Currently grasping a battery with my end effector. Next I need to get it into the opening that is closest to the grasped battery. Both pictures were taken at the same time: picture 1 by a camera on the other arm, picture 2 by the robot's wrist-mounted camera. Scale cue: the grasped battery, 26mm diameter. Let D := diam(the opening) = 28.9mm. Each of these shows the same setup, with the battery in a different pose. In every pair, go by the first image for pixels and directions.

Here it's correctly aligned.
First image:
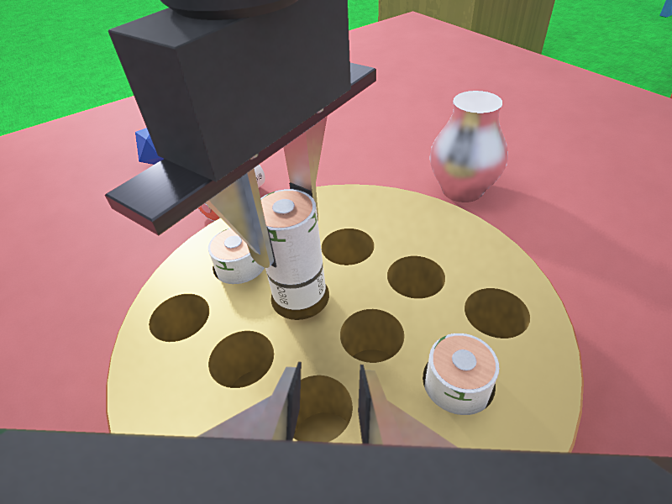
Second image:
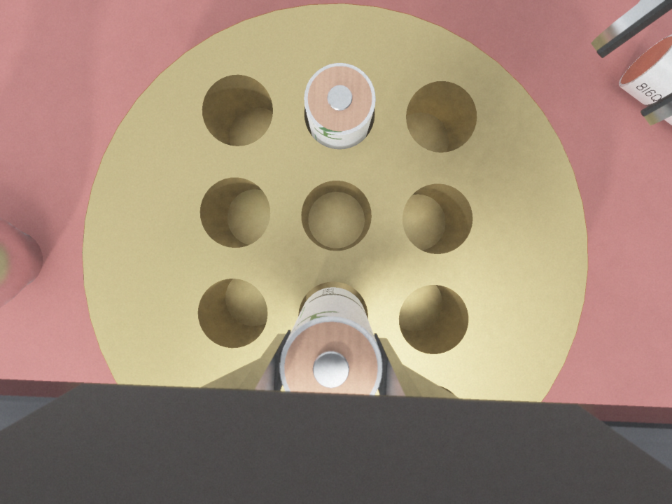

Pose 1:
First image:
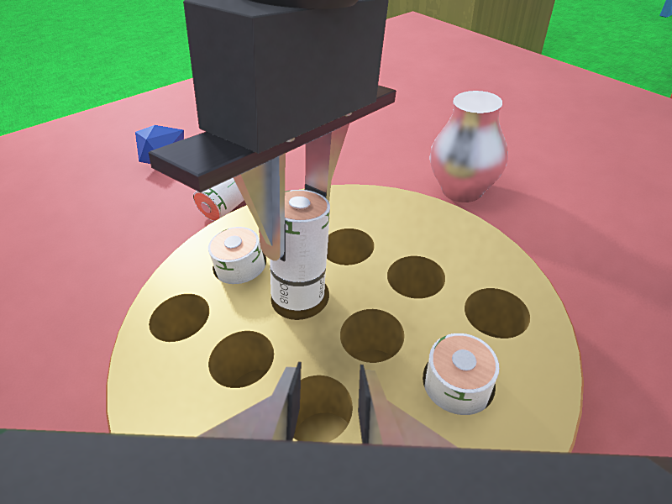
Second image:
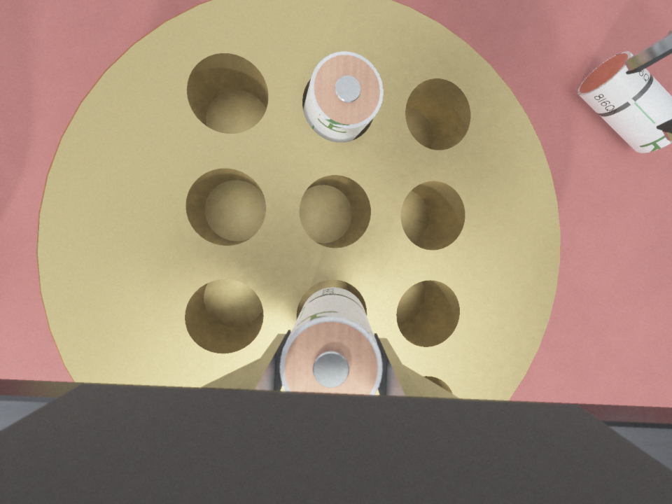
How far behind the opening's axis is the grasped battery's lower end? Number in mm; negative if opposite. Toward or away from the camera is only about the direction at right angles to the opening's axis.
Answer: +1
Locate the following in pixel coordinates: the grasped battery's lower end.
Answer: (297, 291)

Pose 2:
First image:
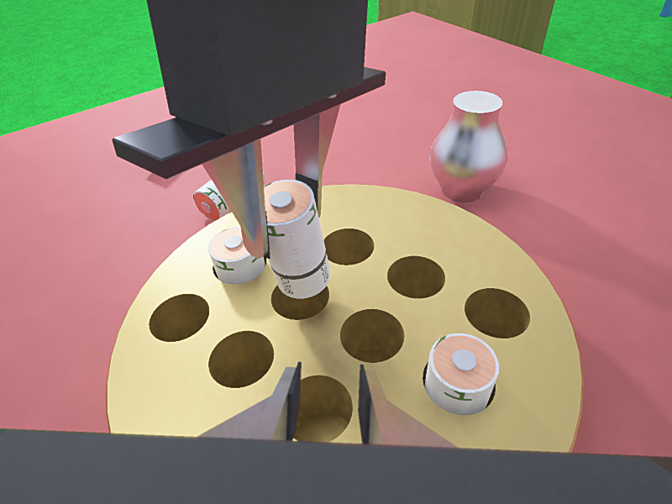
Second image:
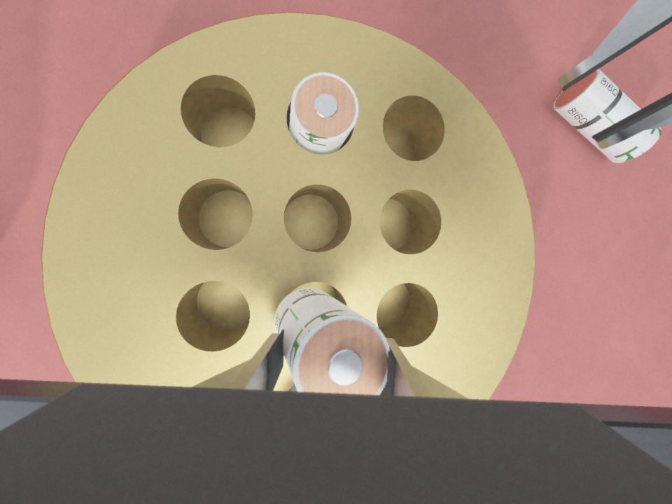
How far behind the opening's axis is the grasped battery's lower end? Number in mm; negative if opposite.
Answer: +3
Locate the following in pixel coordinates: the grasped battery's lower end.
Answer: (303, 276)

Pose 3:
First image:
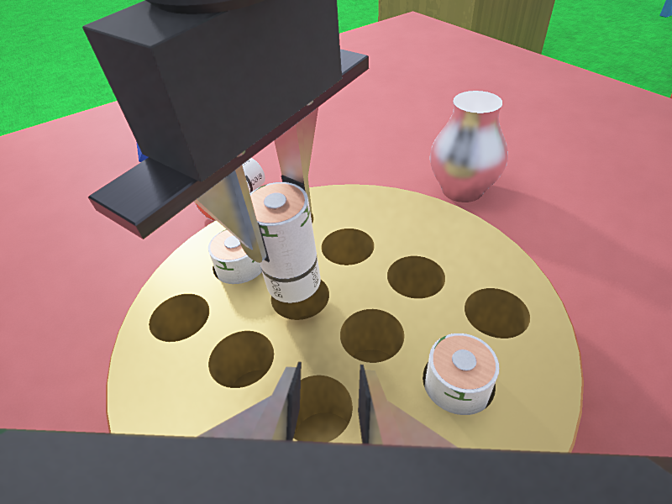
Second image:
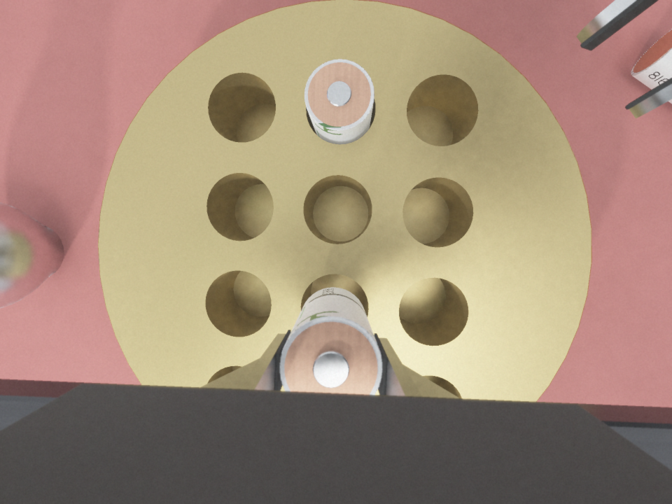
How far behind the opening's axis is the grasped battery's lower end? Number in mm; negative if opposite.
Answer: +2
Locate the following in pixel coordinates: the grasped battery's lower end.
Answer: (293, 281)
